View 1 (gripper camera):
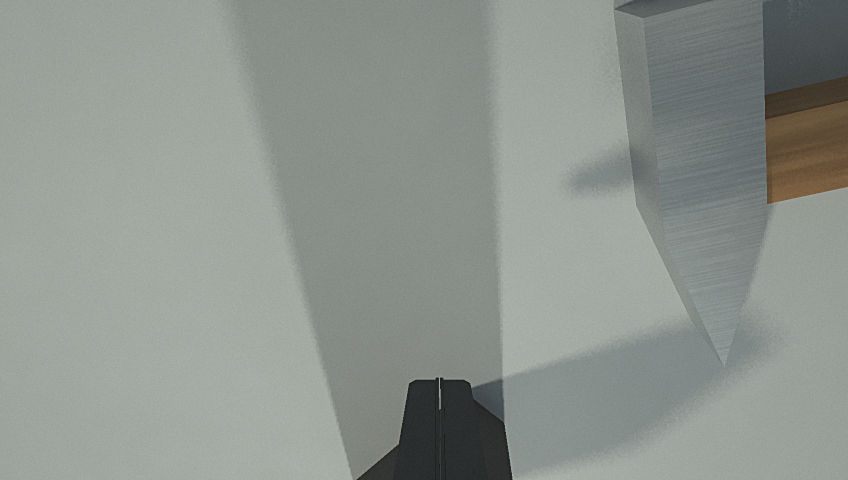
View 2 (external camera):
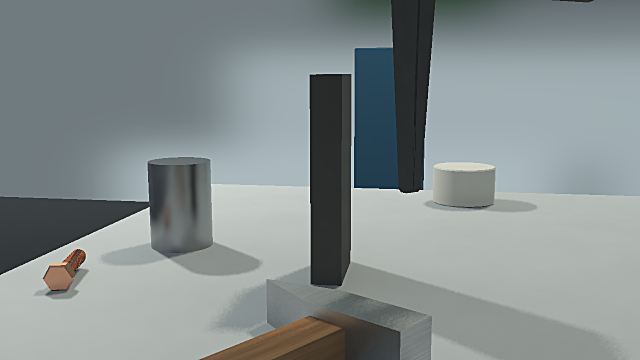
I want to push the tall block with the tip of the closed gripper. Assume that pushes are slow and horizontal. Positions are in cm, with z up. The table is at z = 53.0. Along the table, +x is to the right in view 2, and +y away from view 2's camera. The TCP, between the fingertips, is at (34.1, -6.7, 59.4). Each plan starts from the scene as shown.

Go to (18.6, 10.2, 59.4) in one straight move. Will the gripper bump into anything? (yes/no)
yes

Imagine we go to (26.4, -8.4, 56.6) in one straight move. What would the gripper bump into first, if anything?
Nothing
